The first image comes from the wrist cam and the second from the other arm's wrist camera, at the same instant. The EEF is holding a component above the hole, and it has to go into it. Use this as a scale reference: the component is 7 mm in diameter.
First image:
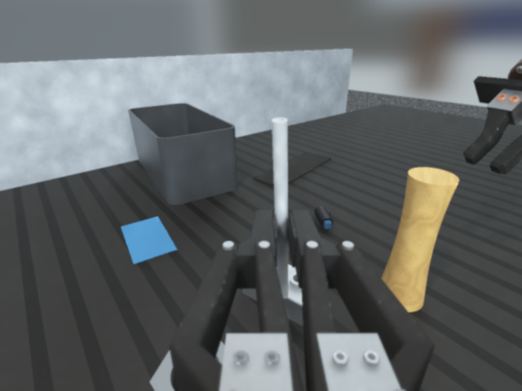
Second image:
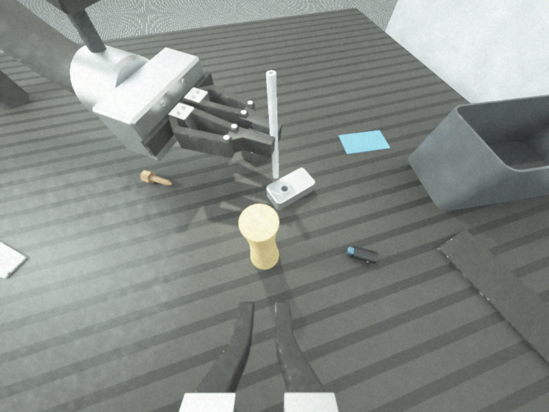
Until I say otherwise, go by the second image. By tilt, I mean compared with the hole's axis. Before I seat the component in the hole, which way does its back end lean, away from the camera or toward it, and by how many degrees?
Away from the camera, by 3 degrees.
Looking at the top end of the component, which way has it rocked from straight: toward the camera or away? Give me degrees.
Away from the camera, 3°
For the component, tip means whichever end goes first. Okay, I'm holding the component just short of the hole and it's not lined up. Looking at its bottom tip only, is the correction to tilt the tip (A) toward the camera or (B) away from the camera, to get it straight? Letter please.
B
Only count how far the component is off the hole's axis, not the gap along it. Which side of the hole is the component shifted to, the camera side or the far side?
The far side, 16 mm.
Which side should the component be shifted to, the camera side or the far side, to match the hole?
The camera side, 16 mm.
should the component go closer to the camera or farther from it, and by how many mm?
closer to the camera, 16 mm
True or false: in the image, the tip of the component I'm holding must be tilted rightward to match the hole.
False
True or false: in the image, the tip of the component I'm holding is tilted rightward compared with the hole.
True
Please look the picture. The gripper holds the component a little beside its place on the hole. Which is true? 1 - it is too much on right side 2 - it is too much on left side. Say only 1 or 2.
2
